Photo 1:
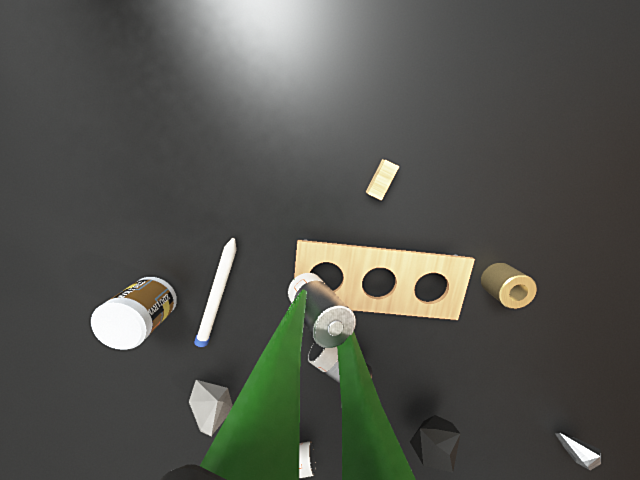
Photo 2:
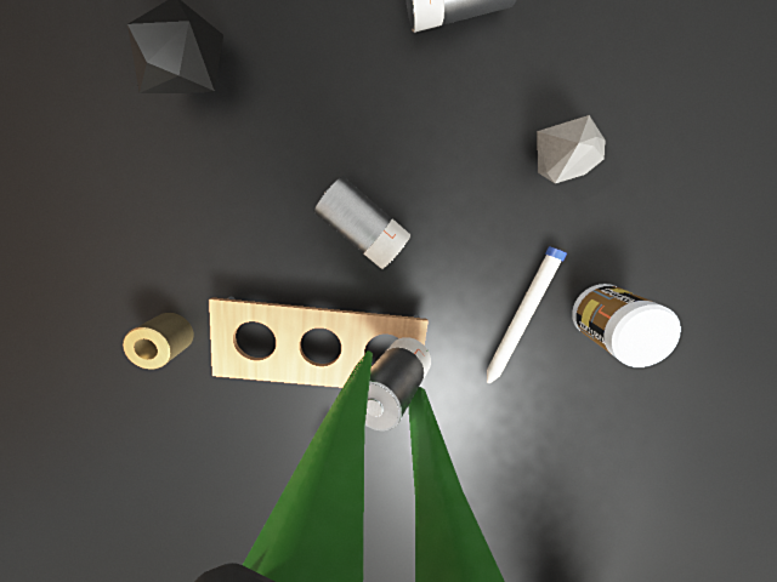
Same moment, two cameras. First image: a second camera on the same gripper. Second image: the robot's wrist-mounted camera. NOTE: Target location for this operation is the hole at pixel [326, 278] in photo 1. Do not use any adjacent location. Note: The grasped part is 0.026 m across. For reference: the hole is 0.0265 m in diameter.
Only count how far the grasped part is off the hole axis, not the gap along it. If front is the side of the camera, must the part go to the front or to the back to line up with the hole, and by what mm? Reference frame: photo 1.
To the front, 4.0 mm.
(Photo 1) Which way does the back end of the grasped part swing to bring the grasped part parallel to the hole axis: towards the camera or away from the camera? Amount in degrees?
2 deg away
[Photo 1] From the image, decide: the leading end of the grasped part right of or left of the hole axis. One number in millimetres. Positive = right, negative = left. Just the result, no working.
-14.5
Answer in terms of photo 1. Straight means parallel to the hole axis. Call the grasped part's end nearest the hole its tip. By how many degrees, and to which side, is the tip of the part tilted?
22° to the left
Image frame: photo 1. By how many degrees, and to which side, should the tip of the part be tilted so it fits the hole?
22° to the right
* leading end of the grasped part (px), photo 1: (305, 289)
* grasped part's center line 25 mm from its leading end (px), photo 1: (318, 306)
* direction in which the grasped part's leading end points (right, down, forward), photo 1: [-0.38, -0.25, 0.89]
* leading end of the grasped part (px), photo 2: (409, 357)
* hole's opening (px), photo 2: (385, 353)
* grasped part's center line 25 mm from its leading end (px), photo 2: (394, 379)
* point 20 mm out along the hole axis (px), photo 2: (384, 369)
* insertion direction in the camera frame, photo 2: [-0.01, -0.28, 0.96]
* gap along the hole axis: 11.7 mm
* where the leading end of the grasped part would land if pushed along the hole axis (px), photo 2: (408, 348)
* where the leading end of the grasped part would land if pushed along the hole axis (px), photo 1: (306, 282)
